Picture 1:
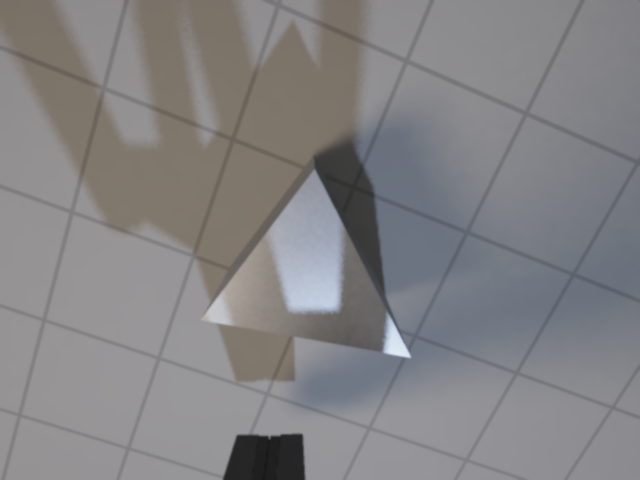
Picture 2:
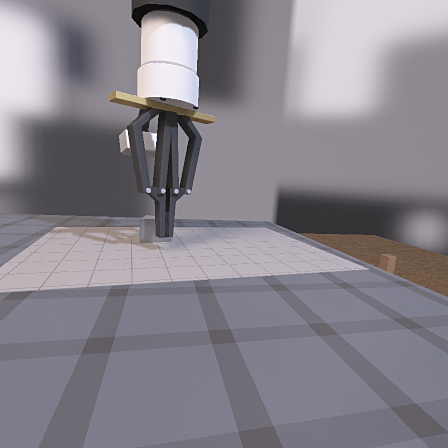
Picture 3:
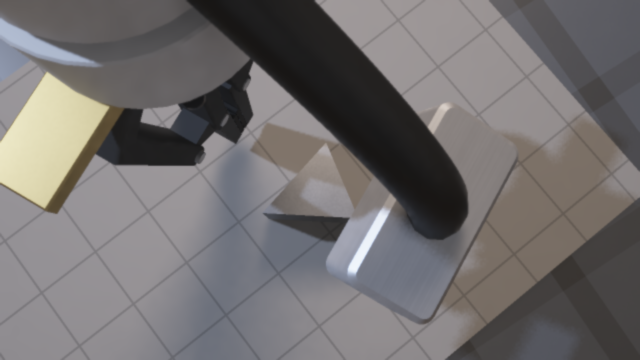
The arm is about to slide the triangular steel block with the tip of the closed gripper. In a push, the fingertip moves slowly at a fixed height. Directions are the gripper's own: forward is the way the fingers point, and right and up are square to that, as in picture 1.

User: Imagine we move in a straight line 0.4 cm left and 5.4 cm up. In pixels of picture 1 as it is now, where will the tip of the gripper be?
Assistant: [240, 218]

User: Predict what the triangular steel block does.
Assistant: It slides, and turns clockwise by about 55° (seen from above).
